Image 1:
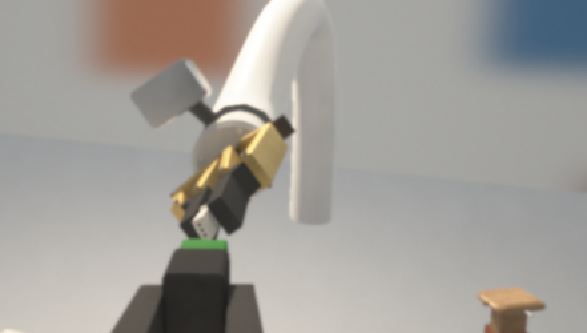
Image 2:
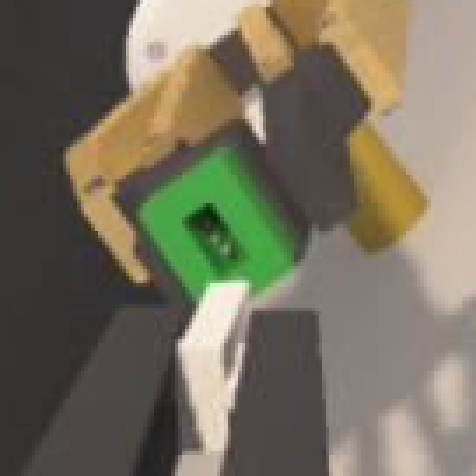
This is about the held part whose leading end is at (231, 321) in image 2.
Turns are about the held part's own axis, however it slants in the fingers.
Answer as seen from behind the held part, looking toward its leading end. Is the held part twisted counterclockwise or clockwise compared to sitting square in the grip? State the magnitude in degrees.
6.1° counterclockwise

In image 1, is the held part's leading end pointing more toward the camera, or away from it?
toward
